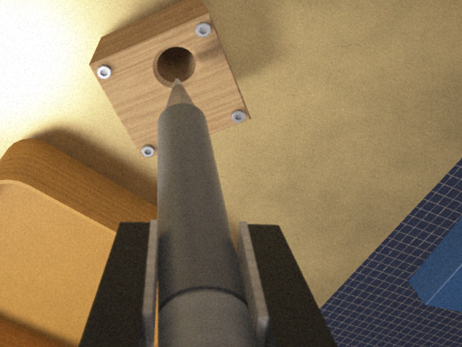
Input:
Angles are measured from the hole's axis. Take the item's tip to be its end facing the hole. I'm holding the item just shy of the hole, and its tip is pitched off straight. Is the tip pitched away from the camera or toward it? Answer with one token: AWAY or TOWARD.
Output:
TOWARD

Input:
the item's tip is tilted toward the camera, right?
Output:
yes

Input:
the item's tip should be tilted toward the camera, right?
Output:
no

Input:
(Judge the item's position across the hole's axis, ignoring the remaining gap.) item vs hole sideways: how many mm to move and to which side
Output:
0.8 mm, right

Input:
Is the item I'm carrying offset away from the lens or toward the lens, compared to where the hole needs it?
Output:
It's offset away from the lens.
